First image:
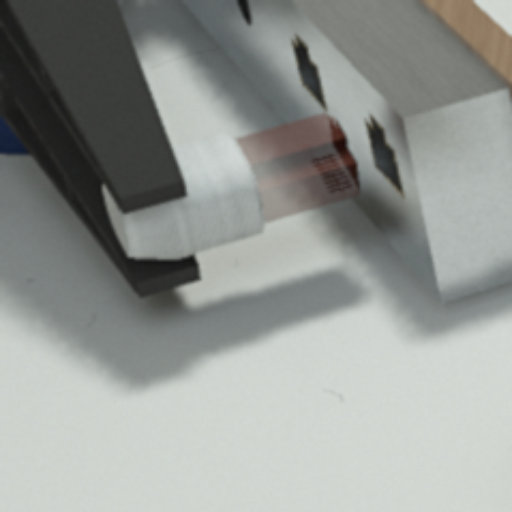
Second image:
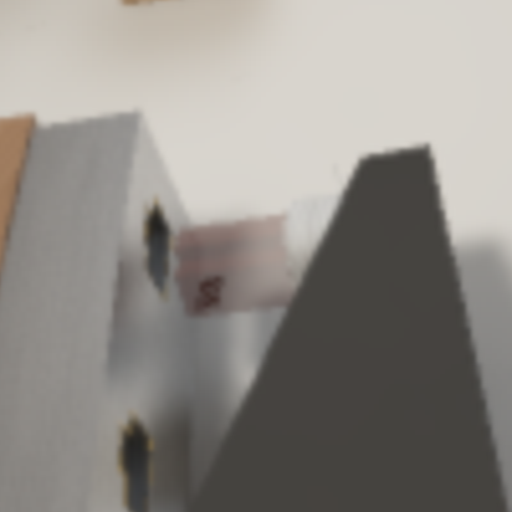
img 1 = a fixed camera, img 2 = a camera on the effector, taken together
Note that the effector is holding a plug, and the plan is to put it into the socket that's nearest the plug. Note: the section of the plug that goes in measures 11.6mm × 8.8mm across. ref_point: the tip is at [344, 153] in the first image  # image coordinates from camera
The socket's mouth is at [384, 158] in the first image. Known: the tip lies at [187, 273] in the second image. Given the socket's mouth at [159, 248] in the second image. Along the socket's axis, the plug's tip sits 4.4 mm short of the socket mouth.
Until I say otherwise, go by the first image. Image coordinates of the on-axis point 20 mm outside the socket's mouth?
[253, 197]
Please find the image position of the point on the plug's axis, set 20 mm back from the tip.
[213, 191]
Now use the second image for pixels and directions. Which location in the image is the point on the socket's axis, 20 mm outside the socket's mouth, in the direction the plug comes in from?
[302, 228]
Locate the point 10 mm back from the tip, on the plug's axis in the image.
[260, 263]
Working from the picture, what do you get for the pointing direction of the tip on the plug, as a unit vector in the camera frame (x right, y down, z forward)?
[-0.98, 0.17, 0.05]
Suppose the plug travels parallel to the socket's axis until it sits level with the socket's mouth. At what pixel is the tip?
[155, 277]
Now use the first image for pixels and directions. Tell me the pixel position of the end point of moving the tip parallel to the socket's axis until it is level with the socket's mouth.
[372, 144]
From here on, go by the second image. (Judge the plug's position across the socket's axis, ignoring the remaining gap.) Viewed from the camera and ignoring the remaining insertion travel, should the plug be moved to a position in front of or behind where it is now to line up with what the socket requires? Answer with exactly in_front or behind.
behind
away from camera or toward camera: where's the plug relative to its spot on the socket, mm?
toward camera, 3 mm
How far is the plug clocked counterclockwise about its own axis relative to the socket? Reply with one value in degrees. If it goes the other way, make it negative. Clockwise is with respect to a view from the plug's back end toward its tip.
-18.7
